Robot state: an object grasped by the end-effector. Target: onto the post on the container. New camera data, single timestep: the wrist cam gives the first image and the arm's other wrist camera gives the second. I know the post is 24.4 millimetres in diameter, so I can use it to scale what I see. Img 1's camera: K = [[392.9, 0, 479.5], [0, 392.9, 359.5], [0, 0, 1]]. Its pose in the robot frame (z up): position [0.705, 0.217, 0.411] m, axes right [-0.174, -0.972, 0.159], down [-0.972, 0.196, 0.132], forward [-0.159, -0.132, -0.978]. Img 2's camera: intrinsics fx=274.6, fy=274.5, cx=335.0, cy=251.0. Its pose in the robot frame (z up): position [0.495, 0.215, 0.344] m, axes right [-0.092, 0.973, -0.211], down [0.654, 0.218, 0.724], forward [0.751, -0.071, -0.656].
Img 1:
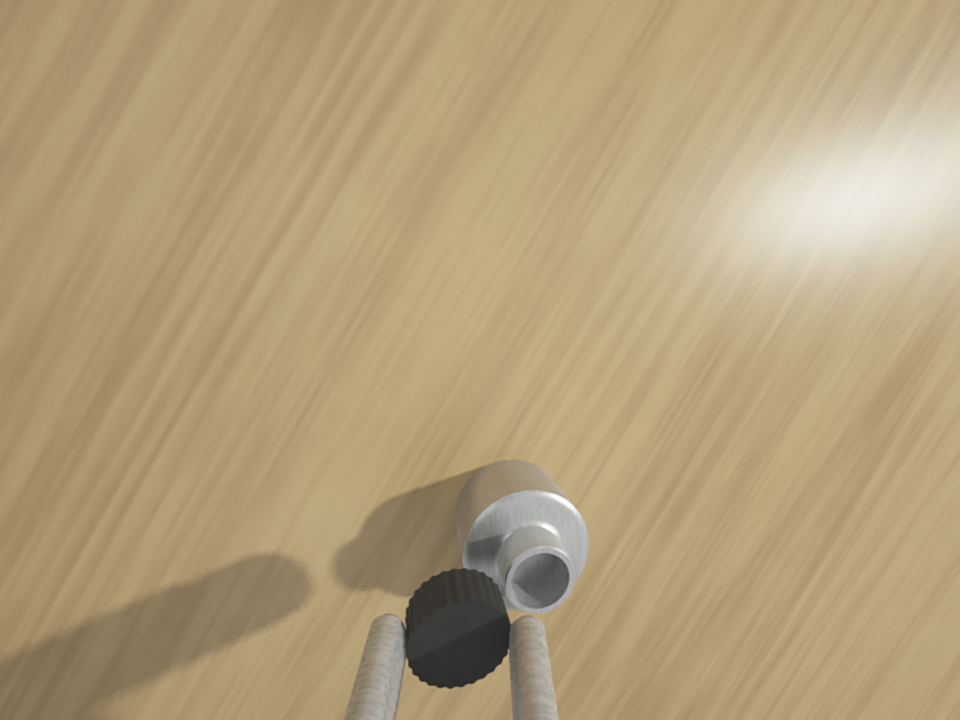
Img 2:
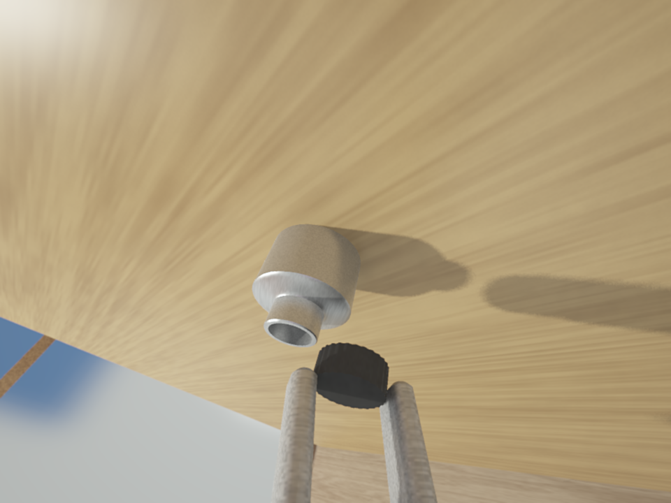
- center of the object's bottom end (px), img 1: (454, 609)
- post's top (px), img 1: (540, 581)
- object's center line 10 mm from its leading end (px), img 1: (459, 639)
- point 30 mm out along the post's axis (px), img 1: (577, 661)
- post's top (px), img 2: (290, 334)
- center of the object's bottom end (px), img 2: (352, 362)
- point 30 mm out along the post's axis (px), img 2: (263, 411)
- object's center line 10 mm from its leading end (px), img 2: (348, 386)
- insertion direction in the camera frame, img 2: [0.21, -0.72, 0.66]
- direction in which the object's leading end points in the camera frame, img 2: [0.23, -0.64, 0.74]
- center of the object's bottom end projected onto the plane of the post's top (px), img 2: (354, 353)
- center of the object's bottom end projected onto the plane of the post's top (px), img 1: (453, 599)

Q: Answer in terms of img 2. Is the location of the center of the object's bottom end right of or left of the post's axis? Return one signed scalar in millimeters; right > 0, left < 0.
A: +29.0

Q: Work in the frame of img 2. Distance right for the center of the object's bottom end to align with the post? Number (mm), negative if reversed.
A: -29.0

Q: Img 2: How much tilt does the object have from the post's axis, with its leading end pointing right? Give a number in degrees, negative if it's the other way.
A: +2

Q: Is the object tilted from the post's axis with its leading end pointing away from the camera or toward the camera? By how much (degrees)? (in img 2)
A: away, 6°

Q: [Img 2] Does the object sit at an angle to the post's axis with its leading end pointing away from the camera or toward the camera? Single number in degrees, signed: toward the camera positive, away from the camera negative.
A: -6

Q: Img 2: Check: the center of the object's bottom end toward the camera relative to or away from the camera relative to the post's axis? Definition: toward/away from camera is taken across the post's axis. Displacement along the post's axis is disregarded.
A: away

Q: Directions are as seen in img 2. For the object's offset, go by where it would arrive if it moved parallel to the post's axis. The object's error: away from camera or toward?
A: Away from the camera.
